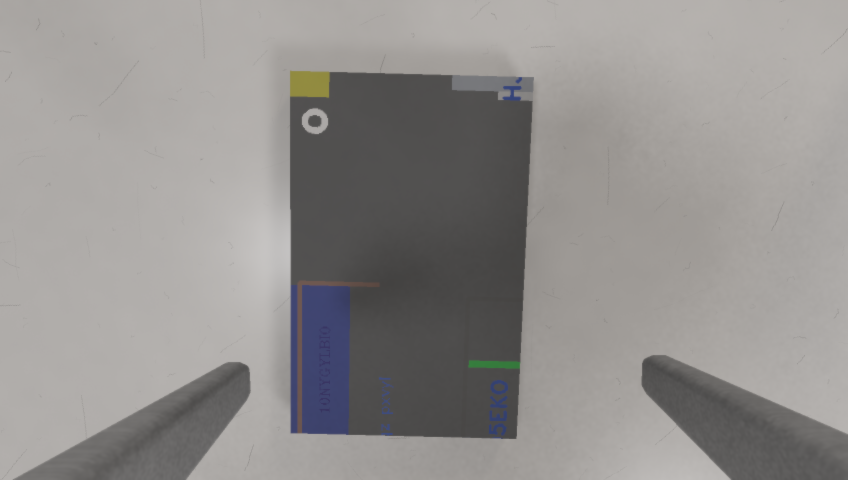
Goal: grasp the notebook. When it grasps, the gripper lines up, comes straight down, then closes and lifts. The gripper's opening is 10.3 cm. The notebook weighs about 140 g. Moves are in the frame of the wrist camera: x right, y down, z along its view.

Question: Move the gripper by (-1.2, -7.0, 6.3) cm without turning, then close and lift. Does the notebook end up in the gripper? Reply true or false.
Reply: true

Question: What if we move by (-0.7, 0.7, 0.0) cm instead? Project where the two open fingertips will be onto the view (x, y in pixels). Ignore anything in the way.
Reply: (223, 406) and (615, 400)

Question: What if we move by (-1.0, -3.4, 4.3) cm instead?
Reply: (269, 247) and (555, 242)

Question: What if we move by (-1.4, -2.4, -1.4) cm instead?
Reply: (168, 296) and (612, 288)

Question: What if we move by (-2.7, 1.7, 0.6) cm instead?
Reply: (161, 435) and (532, 429)

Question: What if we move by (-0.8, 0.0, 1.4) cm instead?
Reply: (240, 365) and (590, 359)

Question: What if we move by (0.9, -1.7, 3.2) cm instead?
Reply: (315, 300) and (622, 295)

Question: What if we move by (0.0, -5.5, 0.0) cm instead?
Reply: (250, 172) and (641, 165)
